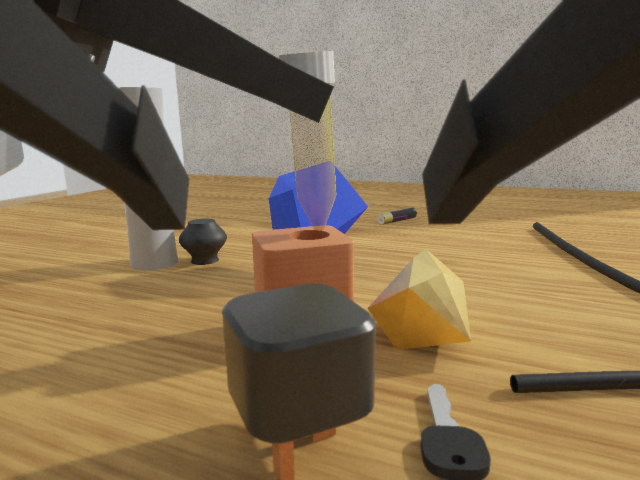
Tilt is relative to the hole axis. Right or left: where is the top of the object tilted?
left

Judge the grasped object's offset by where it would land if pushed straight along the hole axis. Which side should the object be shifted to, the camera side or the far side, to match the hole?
The camera side, 3.2 mm.

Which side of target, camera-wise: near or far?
Far.

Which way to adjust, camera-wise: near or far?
Near.

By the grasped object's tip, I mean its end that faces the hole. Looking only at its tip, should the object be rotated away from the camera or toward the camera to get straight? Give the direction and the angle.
Toward the camera, 6°

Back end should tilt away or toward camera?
away

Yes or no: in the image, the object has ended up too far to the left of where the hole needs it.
No
